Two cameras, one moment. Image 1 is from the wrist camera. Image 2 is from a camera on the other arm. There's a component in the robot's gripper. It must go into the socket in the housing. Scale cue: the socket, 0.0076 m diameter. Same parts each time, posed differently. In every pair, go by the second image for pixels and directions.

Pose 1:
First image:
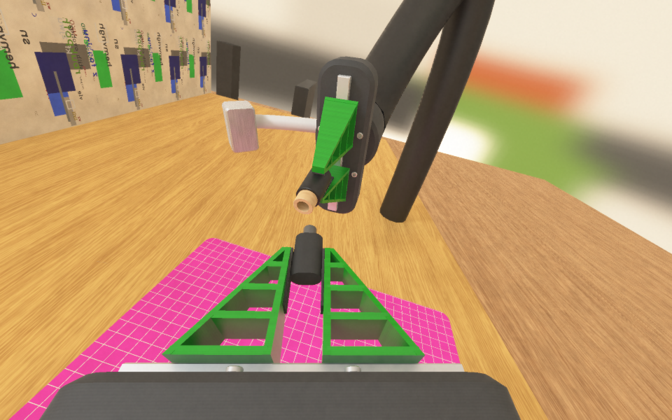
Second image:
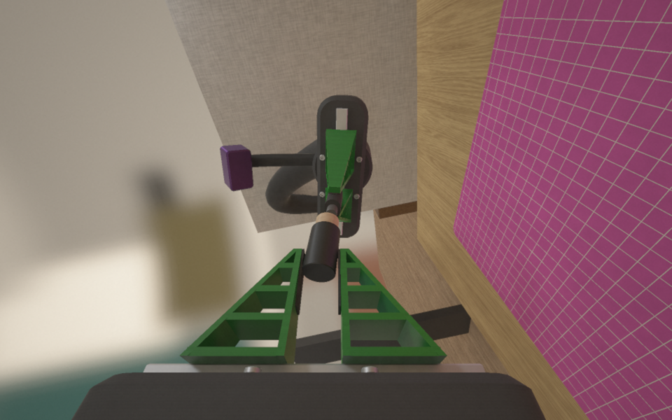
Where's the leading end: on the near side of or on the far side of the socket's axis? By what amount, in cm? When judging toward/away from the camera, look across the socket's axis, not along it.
0.99 cm to the far side

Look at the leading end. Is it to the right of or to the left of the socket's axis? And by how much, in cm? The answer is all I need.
0.14 cm right
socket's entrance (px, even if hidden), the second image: [327, 220]
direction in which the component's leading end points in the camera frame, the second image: [-0.09, 0.45, -0.89]

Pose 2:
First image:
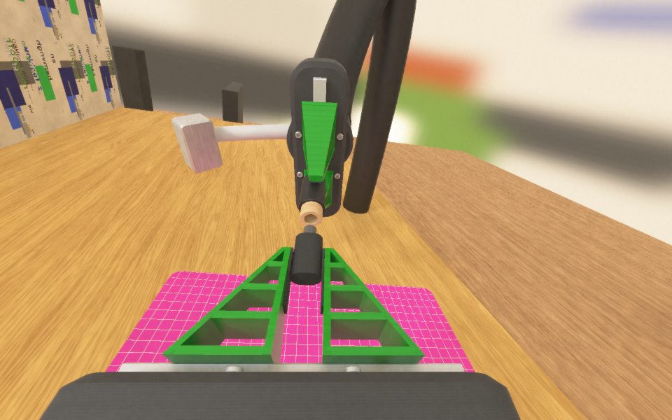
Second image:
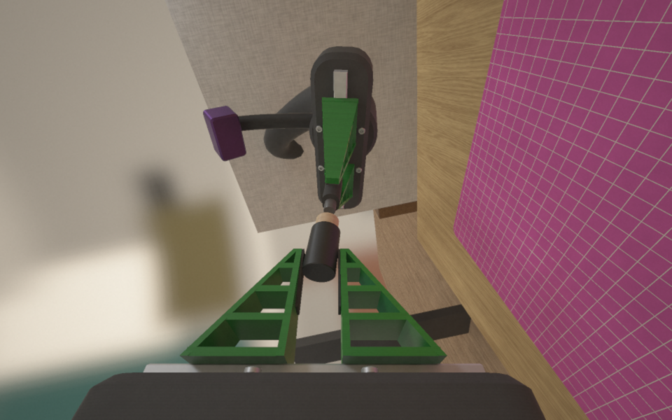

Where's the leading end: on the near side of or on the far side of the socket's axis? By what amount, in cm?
0.00 cm

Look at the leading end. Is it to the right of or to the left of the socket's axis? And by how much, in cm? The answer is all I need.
0.00 cm
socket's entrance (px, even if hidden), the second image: [327, 220]
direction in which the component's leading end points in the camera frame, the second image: [-0.10, 0.68, -0.73]

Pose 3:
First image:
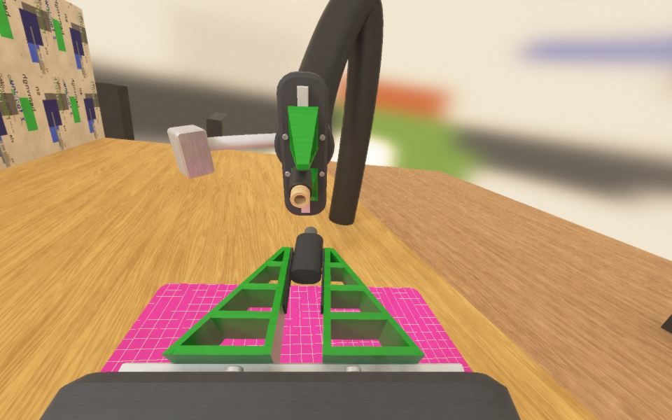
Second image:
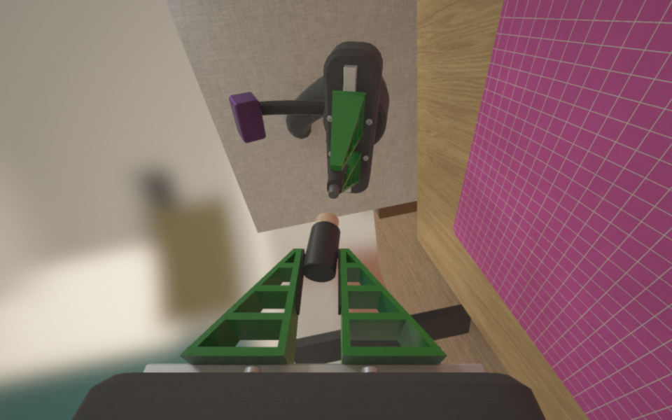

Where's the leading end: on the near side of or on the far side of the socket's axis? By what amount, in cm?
0.65 cm to the far side

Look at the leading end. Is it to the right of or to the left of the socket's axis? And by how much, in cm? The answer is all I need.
0.08 cm right
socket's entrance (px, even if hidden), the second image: [327, 220]
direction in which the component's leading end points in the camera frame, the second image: [-0.10, 0.74, -0.67]

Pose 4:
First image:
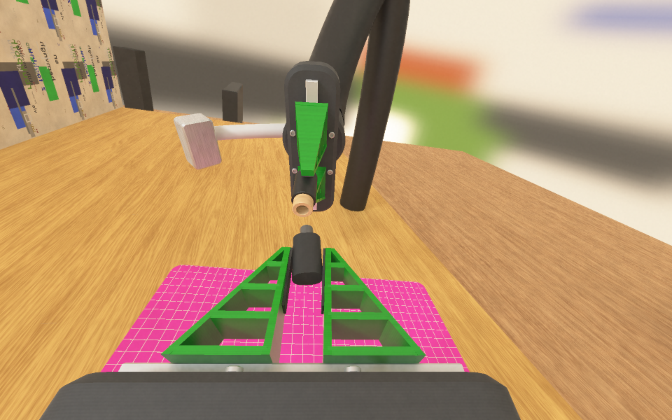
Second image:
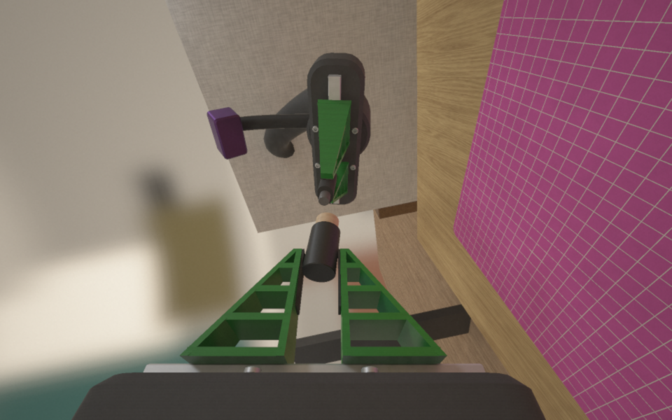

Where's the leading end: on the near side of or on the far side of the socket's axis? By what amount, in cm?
0.49 cm to the far side

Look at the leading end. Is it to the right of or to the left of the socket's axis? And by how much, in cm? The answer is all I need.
0.44 cm left
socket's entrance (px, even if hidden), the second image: [327, 220]
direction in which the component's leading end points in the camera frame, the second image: [-0.10, 0.61, -0.79]
